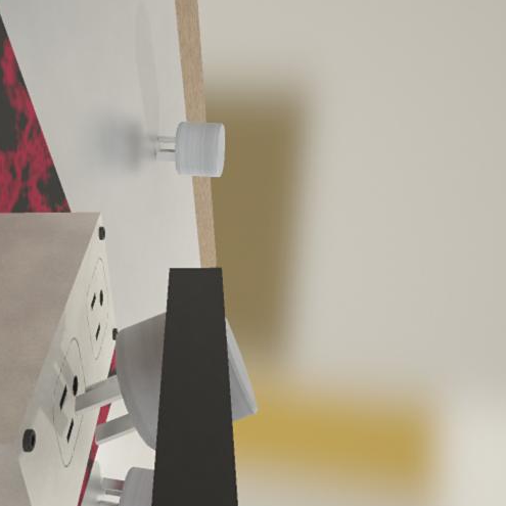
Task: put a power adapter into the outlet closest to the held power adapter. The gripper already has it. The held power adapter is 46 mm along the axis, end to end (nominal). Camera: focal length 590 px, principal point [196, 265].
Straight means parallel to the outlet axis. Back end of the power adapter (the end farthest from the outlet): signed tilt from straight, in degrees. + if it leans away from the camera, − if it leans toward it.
-7°
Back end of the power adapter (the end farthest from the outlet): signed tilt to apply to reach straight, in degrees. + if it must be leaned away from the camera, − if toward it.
7°
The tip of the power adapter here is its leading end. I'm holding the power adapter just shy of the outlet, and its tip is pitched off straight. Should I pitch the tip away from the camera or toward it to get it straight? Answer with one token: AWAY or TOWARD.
TOWARD
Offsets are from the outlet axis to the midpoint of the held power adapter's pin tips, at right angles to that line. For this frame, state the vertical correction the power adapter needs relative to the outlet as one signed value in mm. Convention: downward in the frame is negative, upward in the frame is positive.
+2.2 mm
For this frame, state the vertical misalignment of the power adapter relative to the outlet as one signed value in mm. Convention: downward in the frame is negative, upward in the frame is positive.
-2.2 mm
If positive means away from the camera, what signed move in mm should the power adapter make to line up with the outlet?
-5.3 mm
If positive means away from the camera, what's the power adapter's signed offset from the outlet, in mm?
+5.3 mm
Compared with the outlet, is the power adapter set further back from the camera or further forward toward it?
Further back
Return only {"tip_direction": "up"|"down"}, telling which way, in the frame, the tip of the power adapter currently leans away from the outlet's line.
{"tip_direction": "down"}
